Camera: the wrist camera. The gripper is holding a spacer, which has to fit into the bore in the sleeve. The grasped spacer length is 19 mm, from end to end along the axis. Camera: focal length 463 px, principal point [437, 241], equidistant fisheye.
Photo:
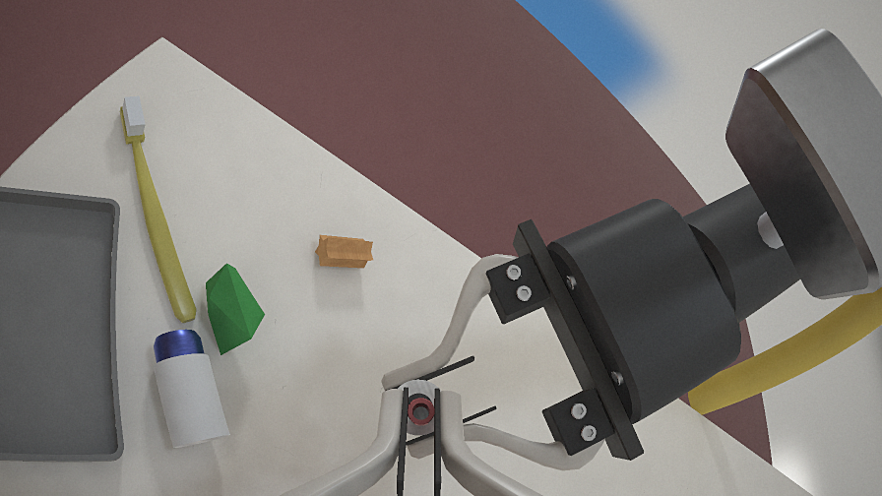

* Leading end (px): [421, 414]
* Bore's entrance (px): [418, 407]
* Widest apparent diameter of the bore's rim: 29 px
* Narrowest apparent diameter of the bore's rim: 28 px
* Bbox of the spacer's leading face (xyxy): [409, 402, 432, 425]
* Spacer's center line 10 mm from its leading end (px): [421, 412]
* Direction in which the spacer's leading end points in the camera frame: [-0.03, 0.40, 0.92]
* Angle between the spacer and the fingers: 47°

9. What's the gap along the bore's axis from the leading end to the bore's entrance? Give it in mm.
Unclear from nearly end-on: probably 0 to 12 mm. A look from the side would help.
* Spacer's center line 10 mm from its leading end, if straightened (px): [421, 412]
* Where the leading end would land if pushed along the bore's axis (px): [421, 414]

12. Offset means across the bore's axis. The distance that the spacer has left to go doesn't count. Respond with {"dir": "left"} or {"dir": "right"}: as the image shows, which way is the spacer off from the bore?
{"dir": "right"}

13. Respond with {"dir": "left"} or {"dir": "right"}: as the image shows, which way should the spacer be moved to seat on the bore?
{"dir": "left"}

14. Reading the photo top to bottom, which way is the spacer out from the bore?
Toward the bottom

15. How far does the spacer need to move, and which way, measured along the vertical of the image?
2.1 mm toward the top

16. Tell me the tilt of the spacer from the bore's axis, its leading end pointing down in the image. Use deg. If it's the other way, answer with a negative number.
0

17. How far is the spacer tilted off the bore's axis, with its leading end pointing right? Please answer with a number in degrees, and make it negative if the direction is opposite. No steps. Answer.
0
